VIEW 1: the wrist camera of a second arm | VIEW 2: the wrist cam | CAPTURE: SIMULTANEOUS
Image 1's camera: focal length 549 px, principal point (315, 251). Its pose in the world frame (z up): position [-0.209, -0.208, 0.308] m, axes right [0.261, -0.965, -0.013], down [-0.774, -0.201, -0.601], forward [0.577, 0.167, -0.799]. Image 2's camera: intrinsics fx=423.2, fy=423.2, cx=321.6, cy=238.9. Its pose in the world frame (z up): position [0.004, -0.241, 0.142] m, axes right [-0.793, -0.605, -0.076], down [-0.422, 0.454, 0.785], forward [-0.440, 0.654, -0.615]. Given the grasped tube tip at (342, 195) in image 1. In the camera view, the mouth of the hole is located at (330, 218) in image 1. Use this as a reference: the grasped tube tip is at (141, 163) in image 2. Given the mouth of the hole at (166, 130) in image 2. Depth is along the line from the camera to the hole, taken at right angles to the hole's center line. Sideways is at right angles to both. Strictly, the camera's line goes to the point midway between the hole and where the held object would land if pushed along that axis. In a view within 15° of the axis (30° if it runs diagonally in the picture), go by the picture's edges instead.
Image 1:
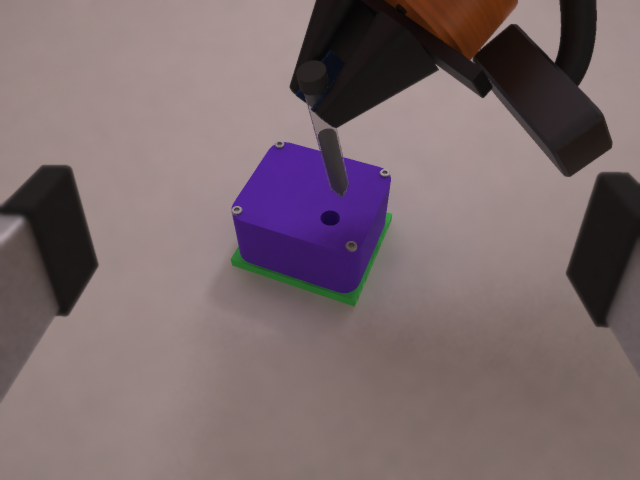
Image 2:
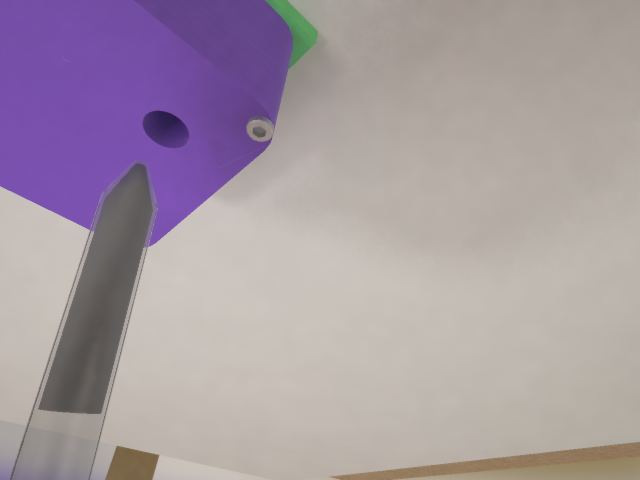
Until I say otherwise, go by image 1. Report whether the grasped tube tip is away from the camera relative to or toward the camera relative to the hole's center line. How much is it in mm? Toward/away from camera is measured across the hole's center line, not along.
away, 0.5 mm
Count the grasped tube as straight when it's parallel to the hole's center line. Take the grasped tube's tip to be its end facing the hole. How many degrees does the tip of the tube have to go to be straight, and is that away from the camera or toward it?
7°, toward the camera
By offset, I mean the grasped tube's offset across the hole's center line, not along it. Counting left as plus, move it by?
6.6 mm
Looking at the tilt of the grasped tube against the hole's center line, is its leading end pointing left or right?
right
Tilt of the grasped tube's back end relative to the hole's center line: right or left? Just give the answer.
left
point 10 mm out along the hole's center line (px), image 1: (330, 206)
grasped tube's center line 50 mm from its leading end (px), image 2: (71, 407)
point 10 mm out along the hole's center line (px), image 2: (153, 155)
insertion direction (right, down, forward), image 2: [0.08, -0.78, 0.62]
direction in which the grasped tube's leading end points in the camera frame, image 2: [0.04, -0.90, 0.44]
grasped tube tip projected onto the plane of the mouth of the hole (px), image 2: (167, 110)
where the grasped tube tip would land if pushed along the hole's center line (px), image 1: (341, 217)
